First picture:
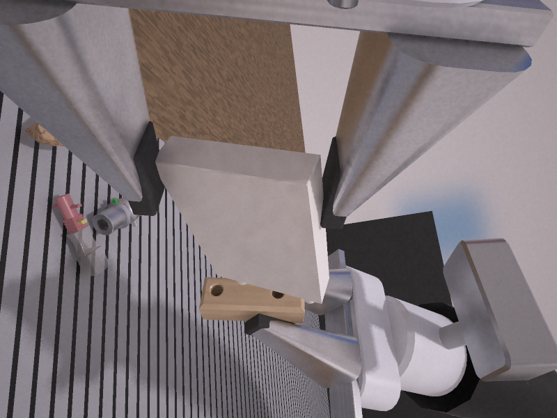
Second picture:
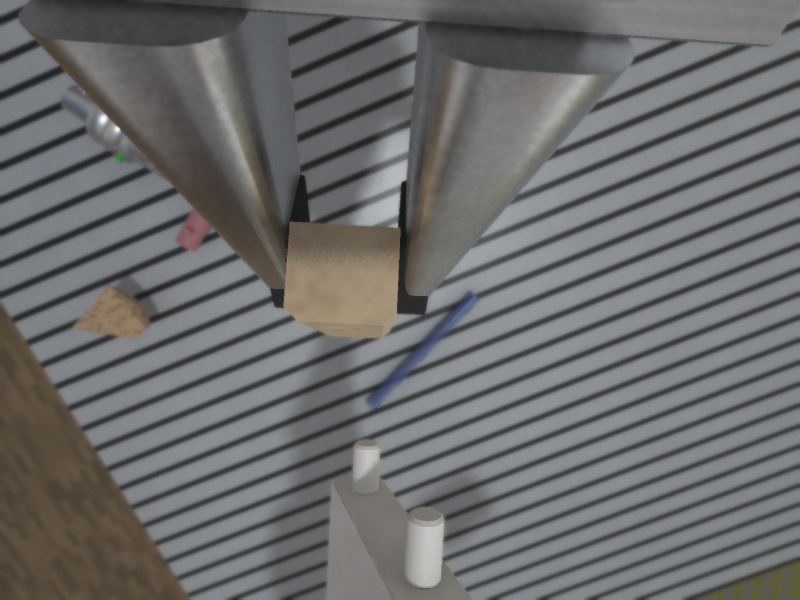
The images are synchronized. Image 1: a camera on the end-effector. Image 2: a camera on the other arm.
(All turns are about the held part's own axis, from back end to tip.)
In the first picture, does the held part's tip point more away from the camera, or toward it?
away

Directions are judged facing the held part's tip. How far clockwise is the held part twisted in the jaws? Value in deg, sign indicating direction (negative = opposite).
-18

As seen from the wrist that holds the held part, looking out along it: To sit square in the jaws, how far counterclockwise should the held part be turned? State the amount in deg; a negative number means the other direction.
18

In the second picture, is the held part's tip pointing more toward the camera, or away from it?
toward
